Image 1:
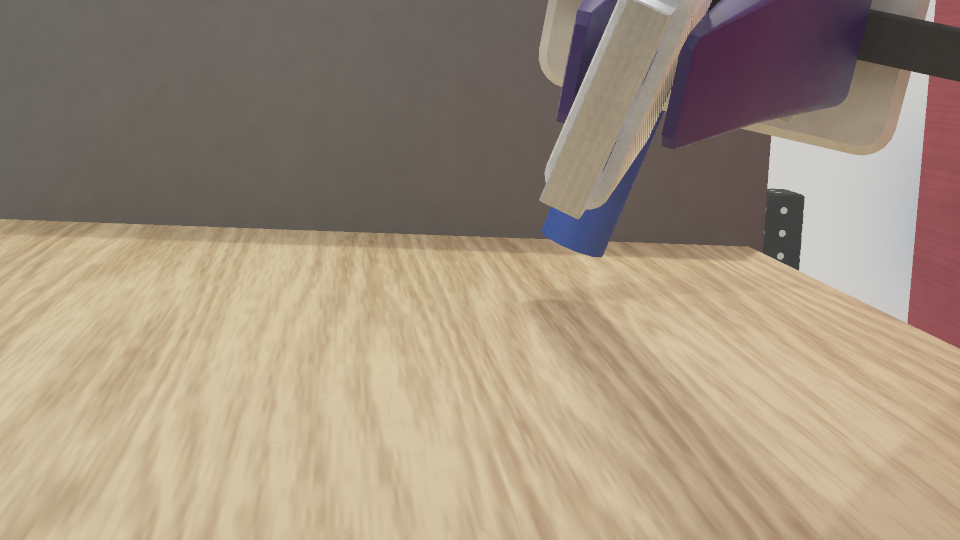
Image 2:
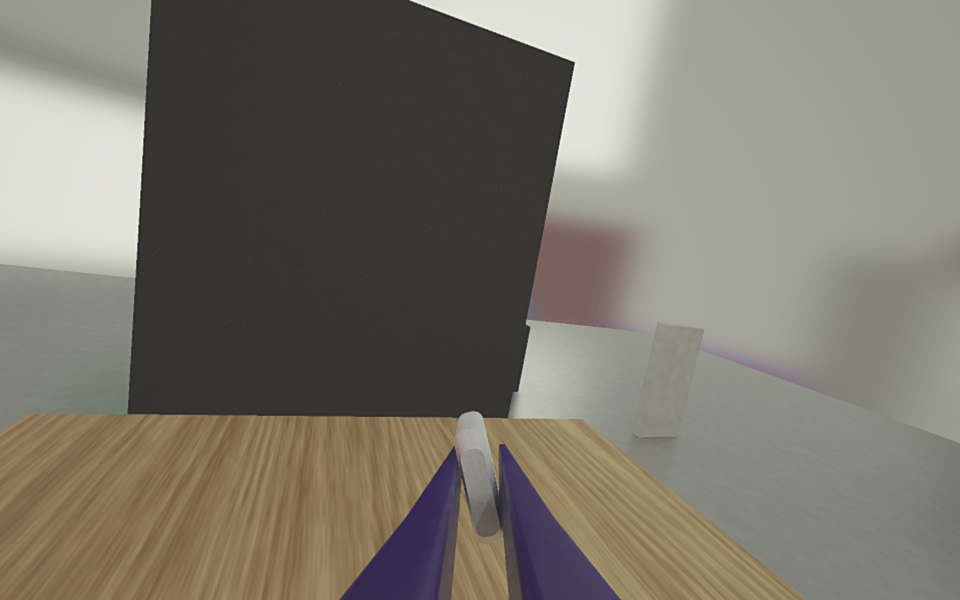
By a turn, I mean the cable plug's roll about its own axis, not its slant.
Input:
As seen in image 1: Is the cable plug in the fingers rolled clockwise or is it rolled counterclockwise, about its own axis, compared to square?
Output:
Clockwise
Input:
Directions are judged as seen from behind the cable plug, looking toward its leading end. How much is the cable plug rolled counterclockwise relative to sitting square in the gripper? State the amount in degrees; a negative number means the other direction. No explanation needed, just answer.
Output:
13
